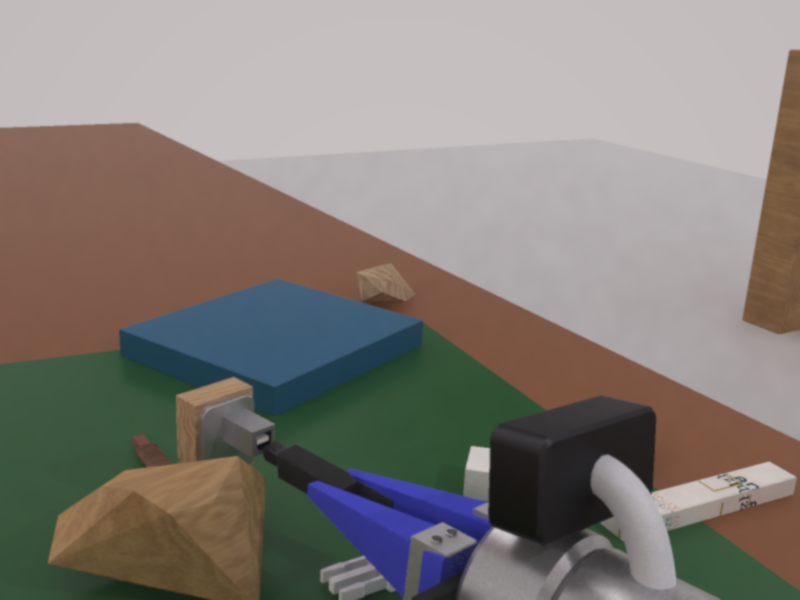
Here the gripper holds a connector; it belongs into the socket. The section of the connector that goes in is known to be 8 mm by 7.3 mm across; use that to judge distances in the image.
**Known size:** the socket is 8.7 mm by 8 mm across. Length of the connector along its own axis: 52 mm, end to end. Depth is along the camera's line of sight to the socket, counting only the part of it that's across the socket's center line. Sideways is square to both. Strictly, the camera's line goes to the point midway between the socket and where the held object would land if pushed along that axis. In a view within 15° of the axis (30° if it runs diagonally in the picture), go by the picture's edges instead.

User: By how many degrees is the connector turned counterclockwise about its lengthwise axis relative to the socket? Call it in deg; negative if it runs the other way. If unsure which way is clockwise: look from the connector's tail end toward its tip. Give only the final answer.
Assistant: 6
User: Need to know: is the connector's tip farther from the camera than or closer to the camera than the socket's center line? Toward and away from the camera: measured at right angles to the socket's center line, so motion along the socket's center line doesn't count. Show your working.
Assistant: Tip at (269, 451), socket at (263, 440)
Gap along the axis ≈ 0.1 mm
Pushed straight in, it lands at (269, 451)
Its miss has a component of 10.0 px farther from the camera
Scale that way ≈ 1.53 px/mm
Offset = 10.0 / 1.53 = 6.5 mm
So: Farther
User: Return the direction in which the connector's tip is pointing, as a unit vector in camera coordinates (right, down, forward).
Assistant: [-0.72, -0.26, 0.64]
